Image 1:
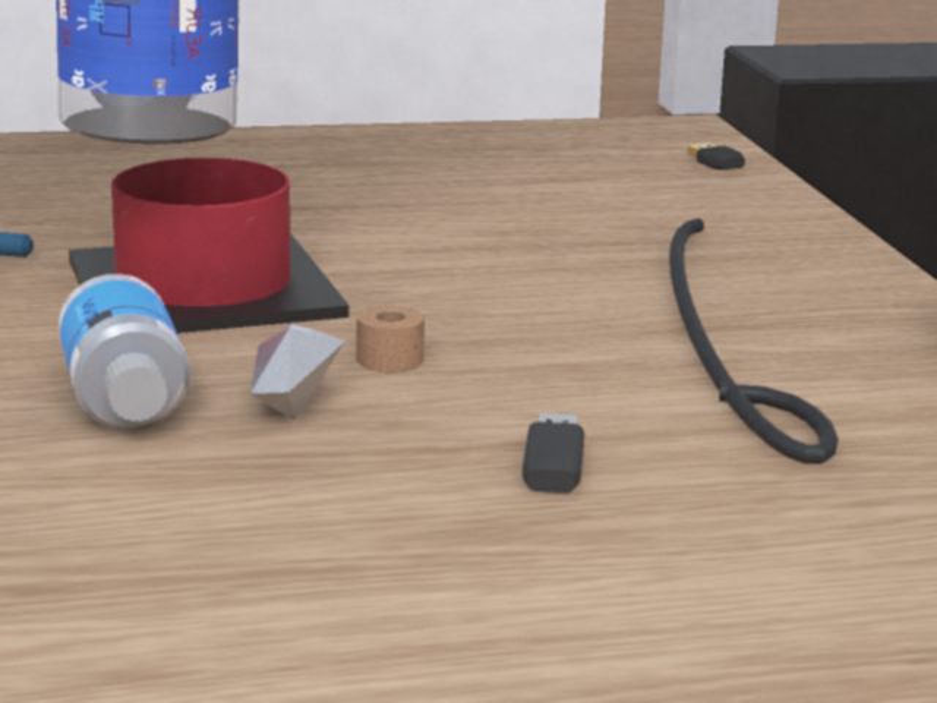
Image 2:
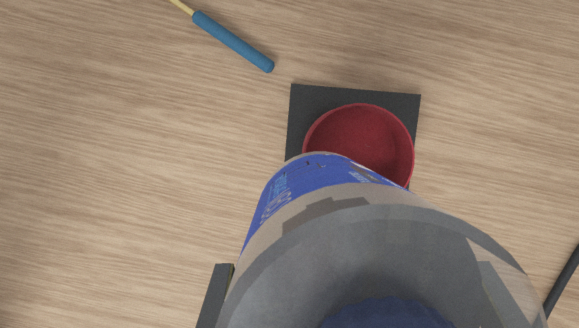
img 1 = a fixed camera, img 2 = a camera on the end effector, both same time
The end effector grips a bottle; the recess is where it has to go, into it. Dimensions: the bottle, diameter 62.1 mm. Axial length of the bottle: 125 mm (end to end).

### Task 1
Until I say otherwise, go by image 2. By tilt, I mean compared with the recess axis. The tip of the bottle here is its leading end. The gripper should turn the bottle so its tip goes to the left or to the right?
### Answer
So the tip goes to the right.
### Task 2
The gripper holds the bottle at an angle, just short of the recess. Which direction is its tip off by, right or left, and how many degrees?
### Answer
Left, 2 degrees
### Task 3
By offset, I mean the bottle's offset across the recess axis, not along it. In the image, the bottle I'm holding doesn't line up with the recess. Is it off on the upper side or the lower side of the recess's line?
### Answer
lower
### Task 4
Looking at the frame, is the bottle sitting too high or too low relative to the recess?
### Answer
Too low
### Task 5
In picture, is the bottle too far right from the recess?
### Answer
No
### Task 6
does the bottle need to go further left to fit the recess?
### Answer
no
